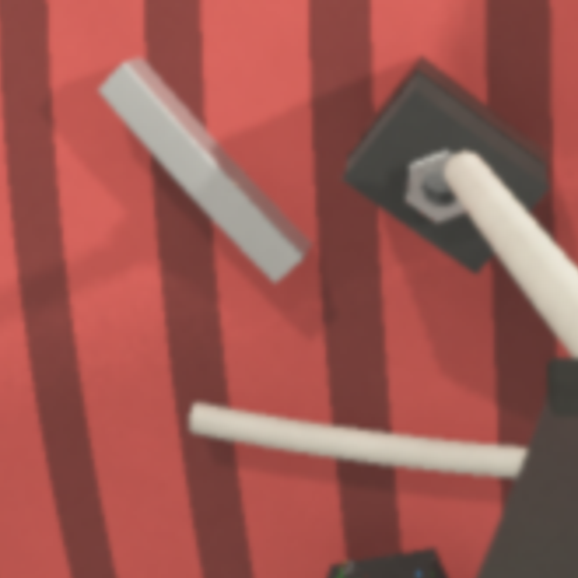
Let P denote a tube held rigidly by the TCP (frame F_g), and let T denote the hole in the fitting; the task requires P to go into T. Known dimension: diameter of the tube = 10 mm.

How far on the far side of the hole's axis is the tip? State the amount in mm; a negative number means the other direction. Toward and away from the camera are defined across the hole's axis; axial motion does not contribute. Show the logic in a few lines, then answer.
Tip at x=464, y=172, hole at x=441, y=188
Gap along the axis ≈ 11.4 mm
Pushed straight in, it lands at x=464, y=159
Its miss has a component of 30.4 px toward the camera
Scale that way ≈ 3.63 px/mm
Offset = 30.4 / 3.63 = 8.4 mm
Answer: -8.4

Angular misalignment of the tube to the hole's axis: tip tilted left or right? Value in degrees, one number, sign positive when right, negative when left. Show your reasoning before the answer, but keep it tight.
Tip at x=464, y=172
50 mm back along its center line: x=518, y=240
If it were straight, that would be at x=463, y=245
The difference has a component of 54.0 px right
At about 4.94 px/mm, that's 54.0 / 4.94 = 10.9 mm
Its back end leans asin(10.9 / 50) = 13° that way, so its tip points left
Answer: -13

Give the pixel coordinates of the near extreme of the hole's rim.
x=442, y=169

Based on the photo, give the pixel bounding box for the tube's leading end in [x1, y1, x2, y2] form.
[444, 153, 484, 191]

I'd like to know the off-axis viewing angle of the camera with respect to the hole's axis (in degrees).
19

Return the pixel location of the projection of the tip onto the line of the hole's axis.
x=440, y=202
